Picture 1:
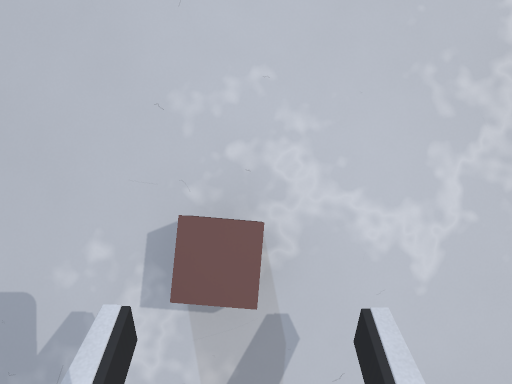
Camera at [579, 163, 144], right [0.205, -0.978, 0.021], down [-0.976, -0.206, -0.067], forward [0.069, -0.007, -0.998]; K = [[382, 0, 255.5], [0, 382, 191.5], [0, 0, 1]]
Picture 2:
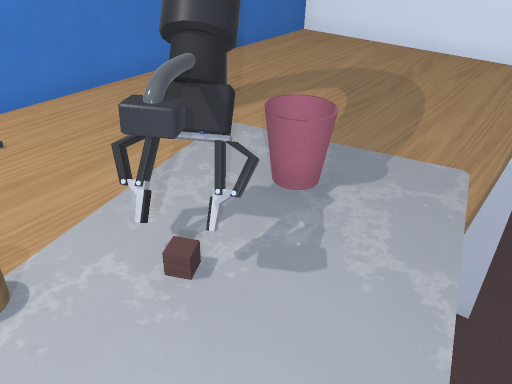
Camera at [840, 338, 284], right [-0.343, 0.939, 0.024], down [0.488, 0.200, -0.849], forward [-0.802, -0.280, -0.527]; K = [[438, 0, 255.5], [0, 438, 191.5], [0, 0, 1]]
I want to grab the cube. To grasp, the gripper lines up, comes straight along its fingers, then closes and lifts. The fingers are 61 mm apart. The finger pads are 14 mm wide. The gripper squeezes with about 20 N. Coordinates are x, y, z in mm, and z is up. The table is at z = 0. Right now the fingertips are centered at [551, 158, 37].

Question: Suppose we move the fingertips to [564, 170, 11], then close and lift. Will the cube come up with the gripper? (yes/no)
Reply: yes
